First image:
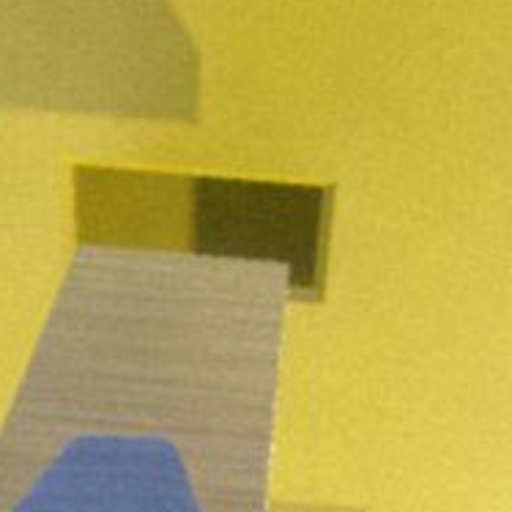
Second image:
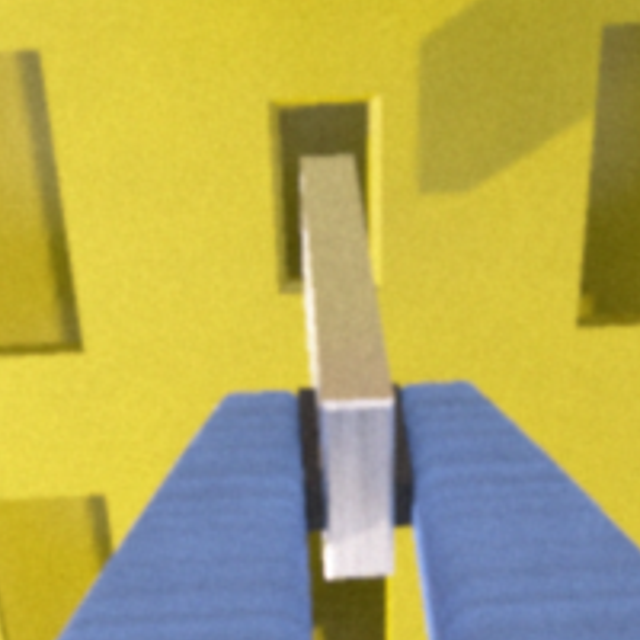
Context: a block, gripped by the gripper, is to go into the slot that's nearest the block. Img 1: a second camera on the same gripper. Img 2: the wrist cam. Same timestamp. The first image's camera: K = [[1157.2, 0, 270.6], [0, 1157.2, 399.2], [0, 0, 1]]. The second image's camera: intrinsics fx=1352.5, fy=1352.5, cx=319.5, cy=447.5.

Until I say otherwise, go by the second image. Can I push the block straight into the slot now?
Yes. It's lined up and straight, so slide it straight in.
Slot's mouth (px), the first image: [194, 233]
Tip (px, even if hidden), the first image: [183, 281]
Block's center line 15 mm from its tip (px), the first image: [159, 377]
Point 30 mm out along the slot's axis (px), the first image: [148, 421]
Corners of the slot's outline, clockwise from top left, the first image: [70, 169], [323, 191], [313, 293], [73, 272]
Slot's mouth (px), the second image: [327, 199]
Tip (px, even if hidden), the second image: [328, 230]
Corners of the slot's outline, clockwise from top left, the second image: [277, 108], [370, 104], [372, 282], [286, 286]
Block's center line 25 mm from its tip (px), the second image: [340, 336]
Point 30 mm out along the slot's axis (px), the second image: [342, 318]
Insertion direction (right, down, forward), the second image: [-0.05, -0.56, 0.82]
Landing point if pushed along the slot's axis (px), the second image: [324, 198]
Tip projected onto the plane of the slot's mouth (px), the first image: [194, 235]
